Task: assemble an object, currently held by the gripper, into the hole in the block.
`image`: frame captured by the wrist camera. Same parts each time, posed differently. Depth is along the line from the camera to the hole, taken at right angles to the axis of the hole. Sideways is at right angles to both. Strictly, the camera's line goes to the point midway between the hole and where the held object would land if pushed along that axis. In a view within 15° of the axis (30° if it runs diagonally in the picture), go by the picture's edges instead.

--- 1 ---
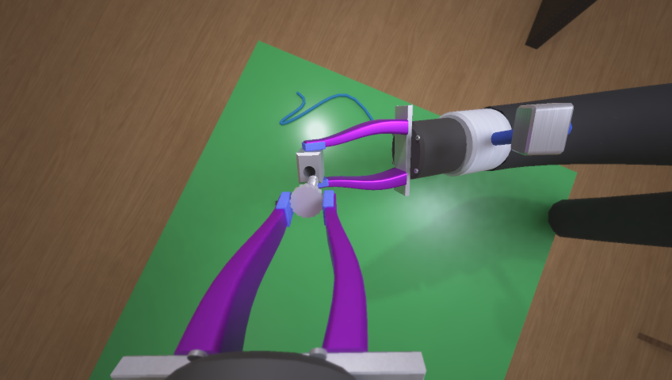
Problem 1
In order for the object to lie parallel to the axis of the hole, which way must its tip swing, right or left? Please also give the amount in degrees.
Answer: right, 2°
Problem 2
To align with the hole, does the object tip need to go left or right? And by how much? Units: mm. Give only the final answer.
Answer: left, 6.2 mm
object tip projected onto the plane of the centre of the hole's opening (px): (313,179)

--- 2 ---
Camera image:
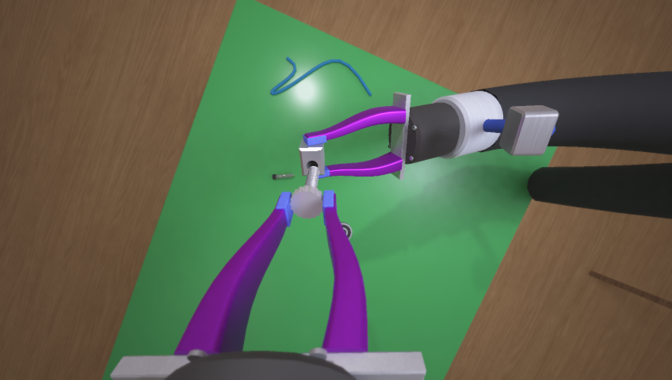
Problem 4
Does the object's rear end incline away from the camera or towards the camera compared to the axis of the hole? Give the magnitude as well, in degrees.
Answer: away, 2°
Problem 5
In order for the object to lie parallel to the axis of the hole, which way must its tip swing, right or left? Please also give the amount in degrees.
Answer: left, 2°
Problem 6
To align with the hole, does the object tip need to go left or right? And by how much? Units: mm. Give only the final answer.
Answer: left, 2.0 mm
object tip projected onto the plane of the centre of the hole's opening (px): (314,163)

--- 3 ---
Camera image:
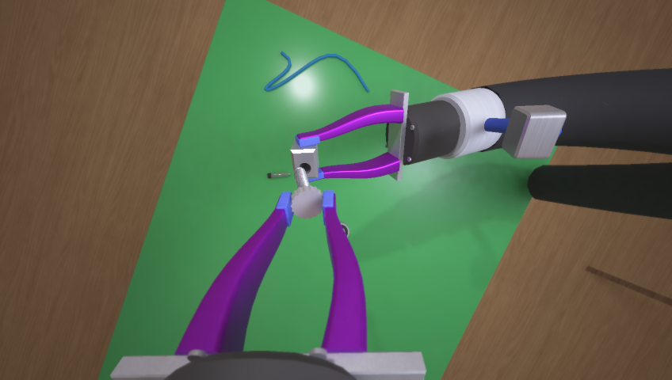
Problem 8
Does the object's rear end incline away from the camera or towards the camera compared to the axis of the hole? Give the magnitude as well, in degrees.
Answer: towards, 4°
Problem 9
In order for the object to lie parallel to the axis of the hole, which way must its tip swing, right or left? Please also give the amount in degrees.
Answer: right, 11°
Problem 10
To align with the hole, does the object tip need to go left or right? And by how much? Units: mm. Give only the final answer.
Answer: right, 3.7 mm
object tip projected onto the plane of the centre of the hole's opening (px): (300,168)
